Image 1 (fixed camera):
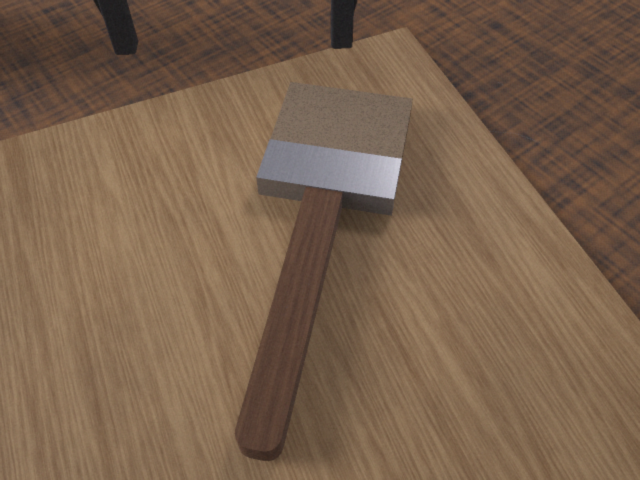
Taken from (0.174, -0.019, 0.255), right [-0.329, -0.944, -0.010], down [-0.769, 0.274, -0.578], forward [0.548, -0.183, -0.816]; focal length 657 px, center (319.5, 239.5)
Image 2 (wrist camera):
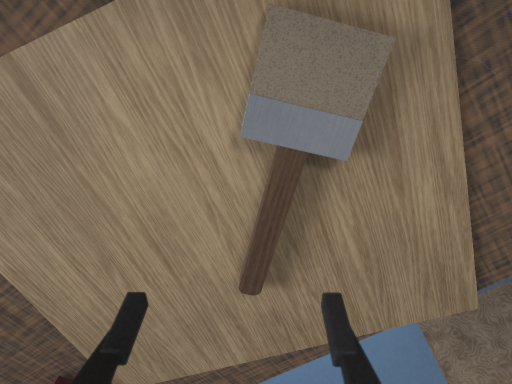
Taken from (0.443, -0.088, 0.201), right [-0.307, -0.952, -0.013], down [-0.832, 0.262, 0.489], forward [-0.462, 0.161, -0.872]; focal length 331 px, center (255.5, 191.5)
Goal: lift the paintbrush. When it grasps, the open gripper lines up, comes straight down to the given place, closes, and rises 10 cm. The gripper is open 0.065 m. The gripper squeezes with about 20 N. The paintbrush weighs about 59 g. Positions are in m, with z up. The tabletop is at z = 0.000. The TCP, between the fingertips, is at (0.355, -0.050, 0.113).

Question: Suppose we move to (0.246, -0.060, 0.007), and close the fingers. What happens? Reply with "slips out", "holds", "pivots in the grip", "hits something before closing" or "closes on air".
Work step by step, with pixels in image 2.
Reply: Open fingertips: (260, 286) and (341, 287)
Their height above the table: 0.007 m
Way in: a finger hits the paintbrush at (251, 293).
Answer: hits something before closing
